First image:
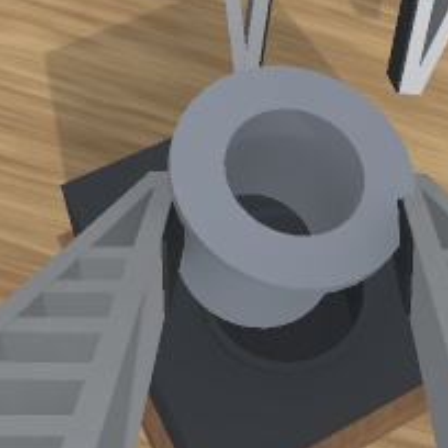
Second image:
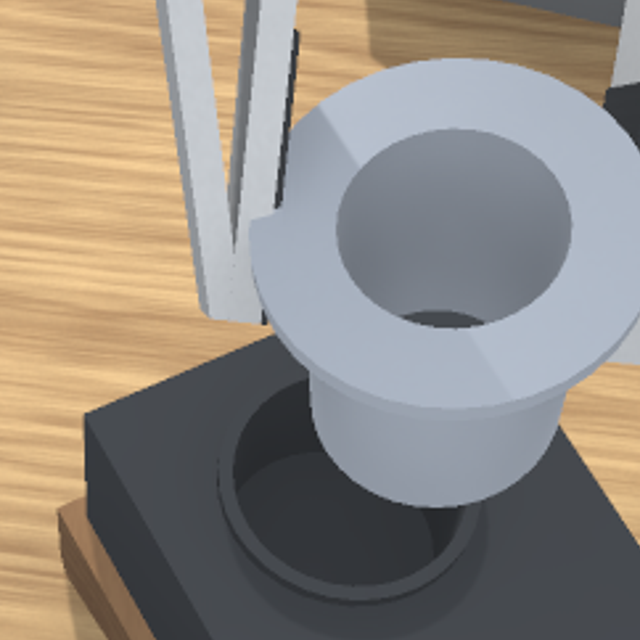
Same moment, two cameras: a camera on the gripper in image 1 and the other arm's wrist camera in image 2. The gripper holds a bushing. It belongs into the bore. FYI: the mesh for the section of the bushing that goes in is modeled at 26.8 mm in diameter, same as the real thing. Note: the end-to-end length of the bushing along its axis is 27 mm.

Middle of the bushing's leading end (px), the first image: (255, 249)
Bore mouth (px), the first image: (286, 285)
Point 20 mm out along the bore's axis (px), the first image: (294, 238)
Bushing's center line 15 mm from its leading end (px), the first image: (275, 208)
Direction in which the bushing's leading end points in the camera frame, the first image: [-0.23, 0.54, 0.81]
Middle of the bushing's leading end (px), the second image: (435, 394)
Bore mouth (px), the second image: (351, 477)
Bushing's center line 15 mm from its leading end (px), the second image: (444, 310)
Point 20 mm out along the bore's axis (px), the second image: (383, 382)
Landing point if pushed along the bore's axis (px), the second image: (403, 473)
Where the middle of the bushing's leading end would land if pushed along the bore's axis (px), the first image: (251, 288)
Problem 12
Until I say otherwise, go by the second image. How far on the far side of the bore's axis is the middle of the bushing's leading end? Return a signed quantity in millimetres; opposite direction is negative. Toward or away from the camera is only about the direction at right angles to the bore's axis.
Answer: 2.9
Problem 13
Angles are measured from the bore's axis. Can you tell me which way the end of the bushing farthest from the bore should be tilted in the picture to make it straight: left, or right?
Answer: Right
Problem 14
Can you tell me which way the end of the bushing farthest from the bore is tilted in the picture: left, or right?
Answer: Left
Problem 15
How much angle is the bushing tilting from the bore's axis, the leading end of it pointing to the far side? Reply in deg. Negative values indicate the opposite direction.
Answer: 4
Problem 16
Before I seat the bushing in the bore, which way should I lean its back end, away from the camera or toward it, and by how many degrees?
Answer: Away from the camera, by 4 degrees.
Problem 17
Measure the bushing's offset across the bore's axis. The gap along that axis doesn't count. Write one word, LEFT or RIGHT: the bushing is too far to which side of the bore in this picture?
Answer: RIGHT
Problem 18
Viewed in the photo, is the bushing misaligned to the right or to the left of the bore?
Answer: Right
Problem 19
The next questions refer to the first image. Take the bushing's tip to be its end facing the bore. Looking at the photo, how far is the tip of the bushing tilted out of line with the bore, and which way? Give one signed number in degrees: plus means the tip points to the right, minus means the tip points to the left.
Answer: -9°
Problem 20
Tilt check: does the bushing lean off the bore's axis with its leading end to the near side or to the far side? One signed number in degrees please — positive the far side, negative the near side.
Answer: -2
